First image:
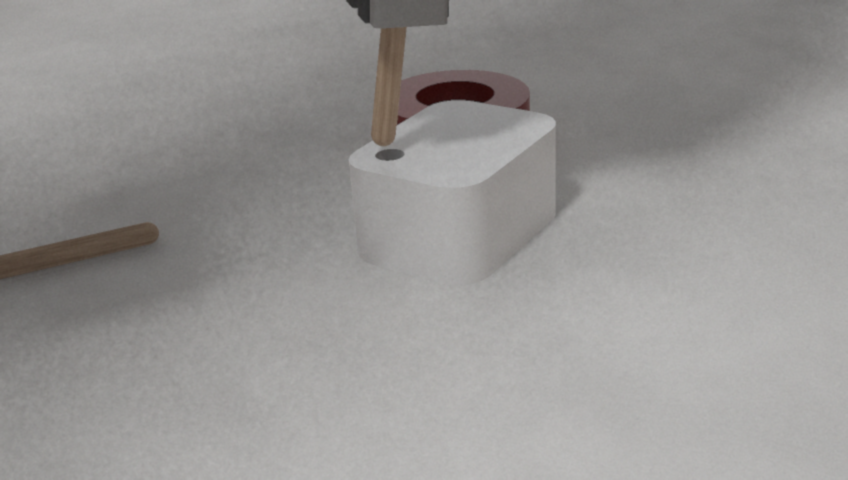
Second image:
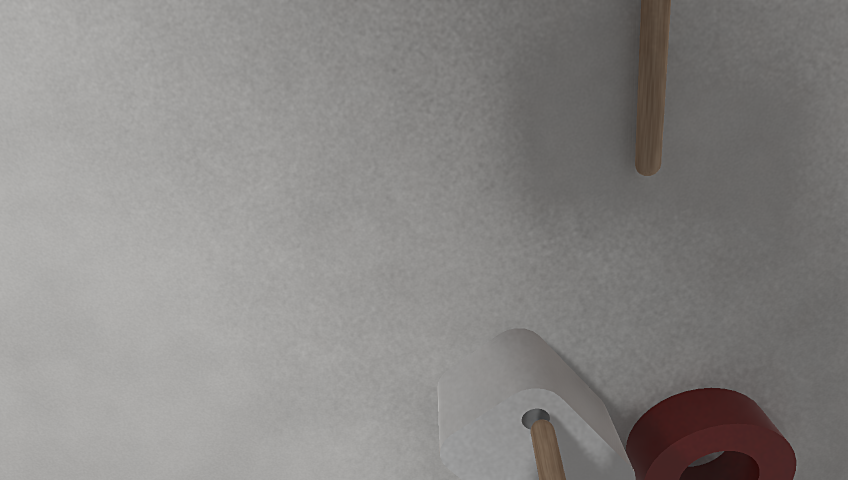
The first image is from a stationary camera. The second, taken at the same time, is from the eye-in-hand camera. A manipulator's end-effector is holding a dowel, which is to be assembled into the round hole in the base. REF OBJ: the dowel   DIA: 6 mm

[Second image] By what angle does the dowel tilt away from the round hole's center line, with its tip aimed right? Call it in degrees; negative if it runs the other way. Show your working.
Tip at [540, 421]
10 mm back along its center line: [548, 458]
If it were straight, that would be at [549, 453]
The difference has a component of 2.3 px left
At about 4.25 px/mm, that's 2.3 / 4.25 = 0.5 mm
Its tail end leans asin(0.5 / 10) = 3° that way, so its tip points right
Answer: 3
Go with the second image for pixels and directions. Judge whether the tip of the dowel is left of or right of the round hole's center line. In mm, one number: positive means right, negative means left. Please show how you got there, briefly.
Tip at [540, 421], round hole at [535, 419]
Gap along the axis ≈ 2.5 mm
Pushed straight in, it lands at [538, 414]
Its miss has a component of 4.1 px right
Scale that way ≈ 3.89 px/mm
Offset = 4.1 / 3.89 = 1.1 mm
Answer: 1.1
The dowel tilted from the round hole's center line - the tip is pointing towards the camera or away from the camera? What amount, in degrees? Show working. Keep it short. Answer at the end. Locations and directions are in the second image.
If it were straight, the dowel would be seen about 46° from end-on
It's seen about 55° from end-on
Its tail end leans 55 - 46 = 9° away from the camera, so its tip points towards the camera
Answer: towards, 9°
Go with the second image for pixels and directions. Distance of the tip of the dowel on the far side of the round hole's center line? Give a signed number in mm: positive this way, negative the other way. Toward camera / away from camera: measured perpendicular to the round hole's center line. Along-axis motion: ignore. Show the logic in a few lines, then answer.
The second image: tip at [540, 421], round hole at [535, 419]
The first image: tip at [382, 145], round hole at [389, 154]
Let g be the gap along the axis, d the offset away from the second image's camera, and s the offset to the right in the second image
s ≈ 1.0 mm
In the second image it looks 0.8 mm out along the axis: 0.72 g + 0.7 d = 0.8
In the first image it looks -1.7 mm across the axis (right is positive): 0.88 d - 0.48 s = -1.7
Solving: g = 2.5 mm, d = -1.4 mm
Answer: -1.4
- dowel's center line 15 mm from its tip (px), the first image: [387, 86]
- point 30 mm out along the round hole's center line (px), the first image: [380, 36]
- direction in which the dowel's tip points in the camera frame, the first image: [-0.11, 0.90, 0.43]
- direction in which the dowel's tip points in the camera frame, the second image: [0.00, -0.58, 0.82]
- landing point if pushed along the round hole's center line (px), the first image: [383, 154]
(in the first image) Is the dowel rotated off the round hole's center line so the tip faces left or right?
left
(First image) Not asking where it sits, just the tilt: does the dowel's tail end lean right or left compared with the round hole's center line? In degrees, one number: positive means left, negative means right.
-10
